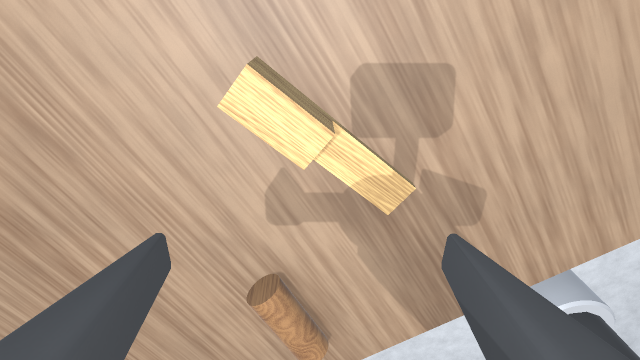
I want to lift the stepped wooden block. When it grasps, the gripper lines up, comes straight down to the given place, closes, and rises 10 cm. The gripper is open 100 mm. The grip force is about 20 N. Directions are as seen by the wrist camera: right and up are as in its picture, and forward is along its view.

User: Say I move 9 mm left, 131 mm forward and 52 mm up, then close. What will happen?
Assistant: It slips out as the fingers close.

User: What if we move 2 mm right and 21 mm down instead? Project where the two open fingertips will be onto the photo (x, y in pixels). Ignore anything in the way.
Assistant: (172, 309) and (448, 308)

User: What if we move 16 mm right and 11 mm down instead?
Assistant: (213, 280) and (487, 280)

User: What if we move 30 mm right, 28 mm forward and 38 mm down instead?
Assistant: (264, 323) and (488, 322)

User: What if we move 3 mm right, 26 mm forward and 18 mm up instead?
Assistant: (202, 197) and (430, 198)
